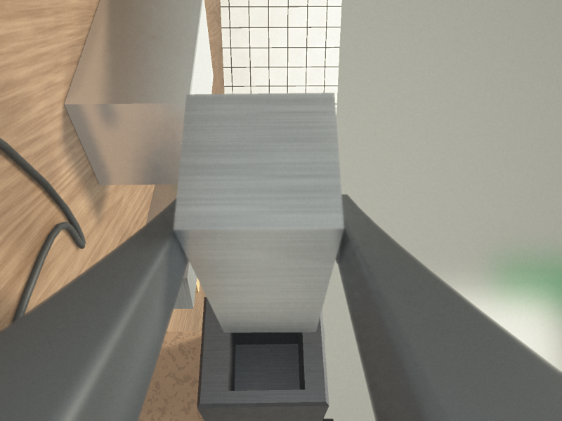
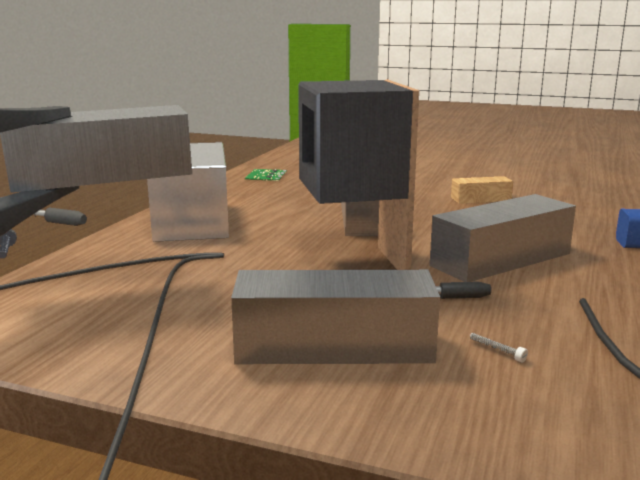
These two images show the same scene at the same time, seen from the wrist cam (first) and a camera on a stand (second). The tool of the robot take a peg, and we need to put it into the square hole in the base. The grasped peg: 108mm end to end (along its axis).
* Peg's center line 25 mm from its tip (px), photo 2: [146, 142]
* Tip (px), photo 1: [270, 287]
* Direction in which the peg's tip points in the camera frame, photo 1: [0.01, 0.44, 0.90]
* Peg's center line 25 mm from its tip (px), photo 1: [268, 269]
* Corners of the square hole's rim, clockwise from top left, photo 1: [230, 317], [301, 316], [305, 389], [227, 390]
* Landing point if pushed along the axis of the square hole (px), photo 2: [307, 134]
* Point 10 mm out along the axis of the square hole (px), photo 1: [266, 346]
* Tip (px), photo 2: [185, 138]
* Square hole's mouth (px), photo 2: [308, 138]

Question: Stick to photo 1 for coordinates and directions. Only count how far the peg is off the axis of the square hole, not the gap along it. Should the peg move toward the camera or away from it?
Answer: toward

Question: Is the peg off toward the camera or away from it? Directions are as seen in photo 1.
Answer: away
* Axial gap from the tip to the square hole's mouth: 81.2 mm
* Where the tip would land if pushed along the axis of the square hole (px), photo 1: [270, 346]

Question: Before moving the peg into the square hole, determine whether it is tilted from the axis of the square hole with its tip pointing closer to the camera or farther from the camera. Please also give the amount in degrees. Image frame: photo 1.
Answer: 7° farther

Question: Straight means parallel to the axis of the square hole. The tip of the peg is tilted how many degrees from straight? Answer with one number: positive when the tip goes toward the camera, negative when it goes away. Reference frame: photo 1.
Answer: -7°
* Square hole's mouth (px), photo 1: [266, 352]
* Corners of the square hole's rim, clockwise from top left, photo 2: [301, 102], [314, 111], [314, 176], [302, 162]

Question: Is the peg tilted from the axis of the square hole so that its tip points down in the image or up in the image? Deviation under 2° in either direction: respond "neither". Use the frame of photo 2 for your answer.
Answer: Up

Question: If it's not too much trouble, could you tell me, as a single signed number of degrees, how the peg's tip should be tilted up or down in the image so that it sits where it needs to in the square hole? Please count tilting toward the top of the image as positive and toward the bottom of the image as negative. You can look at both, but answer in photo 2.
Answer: -3°
